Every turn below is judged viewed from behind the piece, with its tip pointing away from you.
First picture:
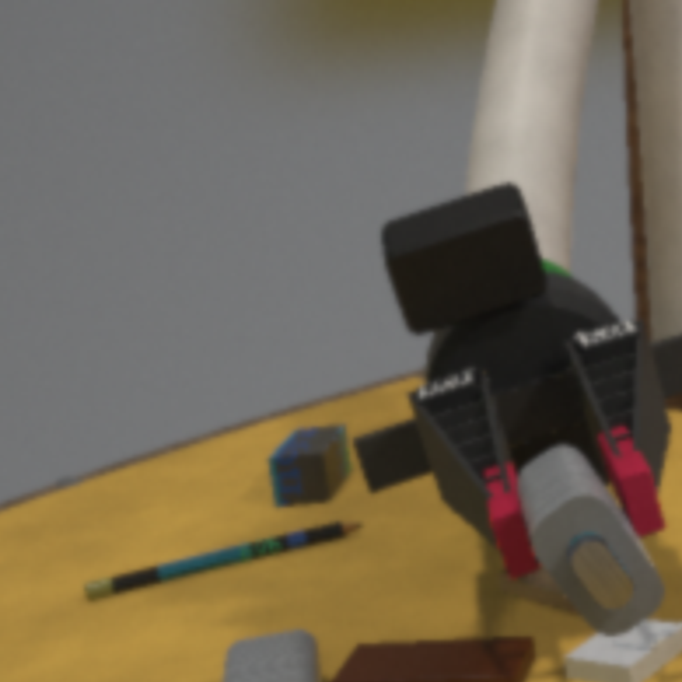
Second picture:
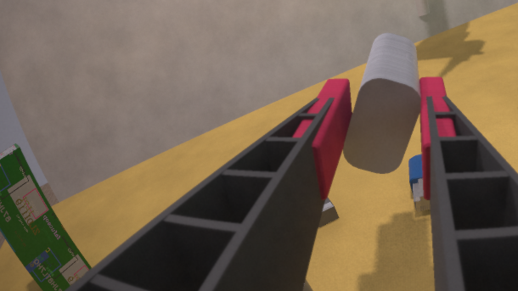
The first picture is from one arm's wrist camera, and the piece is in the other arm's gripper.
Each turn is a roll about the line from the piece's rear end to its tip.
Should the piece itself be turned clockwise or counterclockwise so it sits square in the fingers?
Counterclockwise

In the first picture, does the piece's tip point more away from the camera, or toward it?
Toward

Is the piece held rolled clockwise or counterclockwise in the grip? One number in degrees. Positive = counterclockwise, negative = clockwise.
-19

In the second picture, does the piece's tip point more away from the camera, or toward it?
Away
